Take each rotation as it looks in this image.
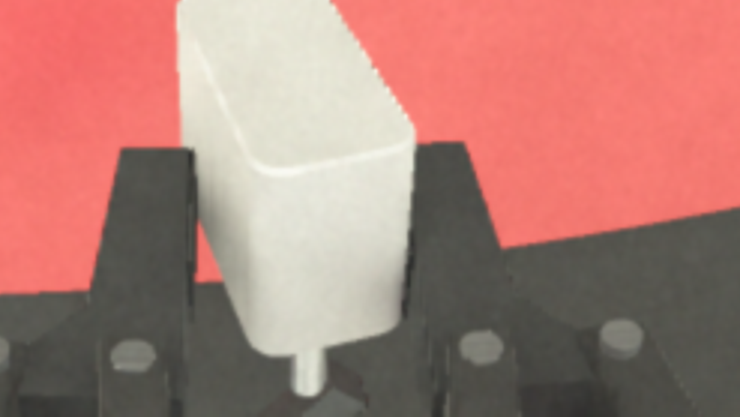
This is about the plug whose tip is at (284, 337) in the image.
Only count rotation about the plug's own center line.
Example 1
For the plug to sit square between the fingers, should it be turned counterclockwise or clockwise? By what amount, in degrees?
Clockwise, 16°
